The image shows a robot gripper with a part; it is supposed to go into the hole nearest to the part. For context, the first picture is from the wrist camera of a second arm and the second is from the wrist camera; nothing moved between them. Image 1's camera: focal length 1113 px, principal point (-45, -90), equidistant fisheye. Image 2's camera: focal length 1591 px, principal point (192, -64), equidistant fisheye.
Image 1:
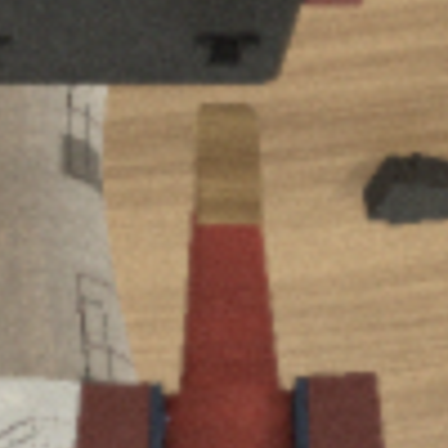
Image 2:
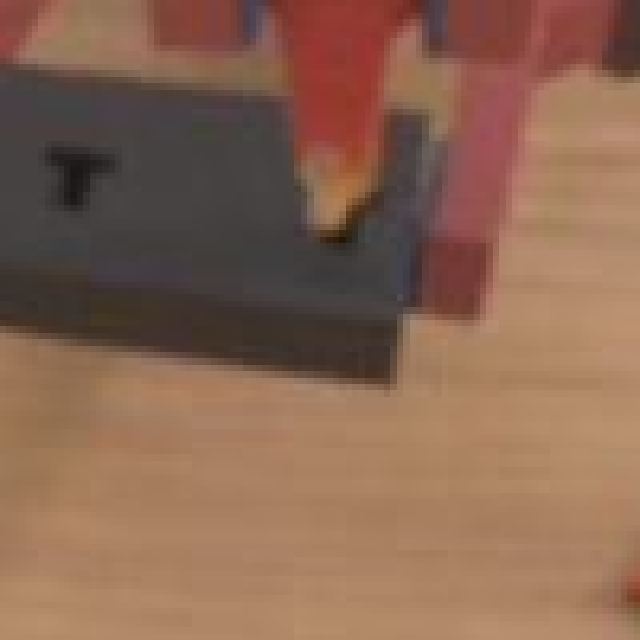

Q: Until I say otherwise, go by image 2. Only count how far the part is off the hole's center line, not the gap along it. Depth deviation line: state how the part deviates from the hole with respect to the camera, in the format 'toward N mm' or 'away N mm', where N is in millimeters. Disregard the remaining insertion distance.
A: toward 3.1 mm
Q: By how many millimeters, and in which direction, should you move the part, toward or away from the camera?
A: 3.1 mm away from the camera
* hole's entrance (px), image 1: (225, 50)
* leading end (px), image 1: (220, 112)
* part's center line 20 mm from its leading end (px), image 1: (226, 289)
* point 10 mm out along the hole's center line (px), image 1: (230, 135)
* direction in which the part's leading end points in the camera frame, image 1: [0.07, -0.83, 0.56]
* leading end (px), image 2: (332, 206)
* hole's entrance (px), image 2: (340, 214)
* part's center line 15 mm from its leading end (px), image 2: (336, 111)
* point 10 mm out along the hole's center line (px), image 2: (343, 155)
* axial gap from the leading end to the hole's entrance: 5.9 mm
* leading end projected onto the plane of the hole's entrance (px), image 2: (331, 239)
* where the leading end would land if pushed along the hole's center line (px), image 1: (218, 63)
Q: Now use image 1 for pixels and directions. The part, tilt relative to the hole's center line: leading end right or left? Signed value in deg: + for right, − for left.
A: 0
